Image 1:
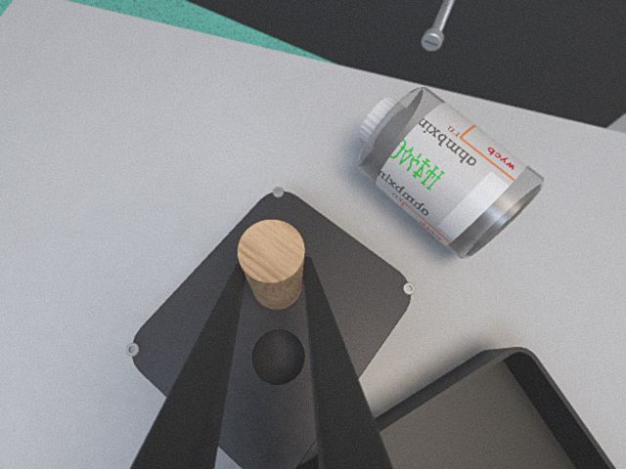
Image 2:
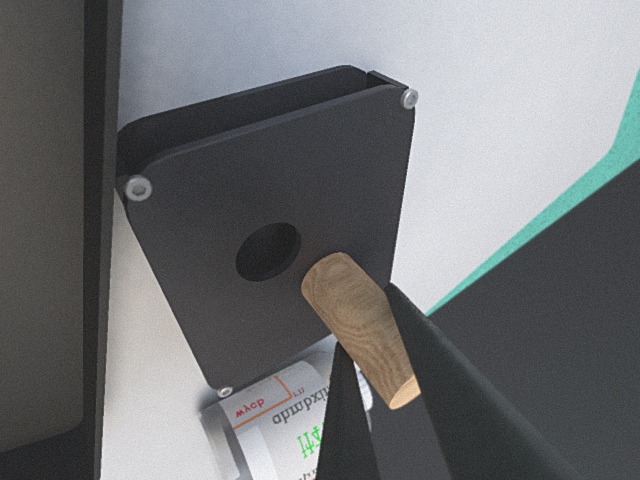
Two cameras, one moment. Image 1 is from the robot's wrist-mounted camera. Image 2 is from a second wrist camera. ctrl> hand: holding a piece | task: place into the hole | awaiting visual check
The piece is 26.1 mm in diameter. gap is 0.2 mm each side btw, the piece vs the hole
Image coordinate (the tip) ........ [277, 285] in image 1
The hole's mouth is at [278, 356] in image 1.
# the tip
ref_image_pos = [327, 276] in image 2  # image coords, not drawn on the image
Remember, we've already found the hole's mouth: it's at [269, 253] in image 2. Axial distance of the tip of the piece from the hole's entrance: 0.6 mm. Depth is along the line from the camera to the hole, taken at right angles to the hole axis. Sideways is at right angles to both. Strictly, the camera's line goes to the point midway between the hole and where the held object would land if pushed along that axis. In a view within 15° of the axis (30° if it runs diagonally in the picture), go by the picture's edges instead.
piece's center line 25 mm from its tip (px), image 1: [275, 272]
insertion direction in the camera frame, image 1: [-0.03, 0.34, 0.94]
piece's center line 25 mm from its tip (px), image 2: [362, 317]
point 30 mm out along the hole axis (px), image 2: [313, 309]
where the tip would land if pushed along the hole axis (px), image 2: [326, 275]
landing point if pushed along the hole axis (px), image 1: [277, 285]

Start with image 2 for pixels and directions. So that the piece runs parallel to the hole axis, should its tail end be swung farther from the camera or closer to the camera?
closer

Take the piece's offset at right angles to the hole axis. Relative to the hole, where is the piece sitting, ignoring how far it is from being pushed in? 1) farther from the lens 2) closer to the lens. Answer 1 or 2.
1

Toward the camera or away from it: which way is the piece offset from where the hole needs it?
Away
